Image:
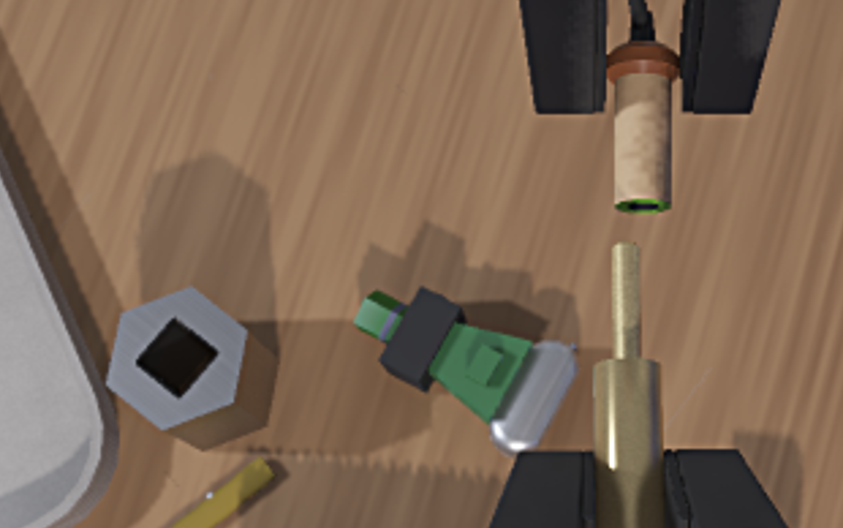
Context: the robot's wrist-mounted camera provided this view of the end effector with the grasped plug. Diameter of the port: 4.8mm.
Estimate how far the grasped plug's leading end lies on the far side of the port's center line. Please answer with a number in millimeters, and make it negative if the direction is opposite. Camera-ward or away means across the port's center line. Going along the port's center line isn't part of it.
-8
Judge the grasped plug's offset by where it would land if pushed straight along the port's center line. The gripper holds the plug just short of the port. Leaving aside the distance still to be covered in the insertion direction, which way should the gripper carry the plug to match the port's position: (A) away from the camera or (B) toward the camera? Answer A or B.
A
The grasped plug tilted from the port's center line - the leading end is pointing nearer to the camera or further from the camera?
Further
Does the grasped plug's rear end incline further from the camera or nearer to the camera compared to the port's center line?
Nearer
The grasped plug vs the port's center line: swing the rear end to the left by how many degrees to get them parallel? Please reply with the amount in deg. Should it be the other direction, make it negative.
0.7
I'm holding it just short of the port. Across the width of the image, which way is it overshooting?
To the left.
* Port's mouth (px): [643, 206]
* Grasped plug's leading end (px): [625, 244]
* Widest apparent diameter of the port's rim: 32 px
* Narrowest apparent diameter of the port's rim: 9 px
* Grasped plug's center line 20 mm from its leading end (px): [627, 381]
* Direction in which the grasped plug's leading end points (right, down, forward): [-0.01, -0.96, 0.29]
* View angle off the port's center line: 74.4 degrees
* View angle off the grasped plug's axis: 68.9 degrees
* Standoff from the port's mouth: 8 mm
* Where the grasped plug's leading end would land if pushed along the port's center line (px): [625, 192]
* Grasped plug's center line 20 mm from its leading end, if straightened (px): [626, 385]
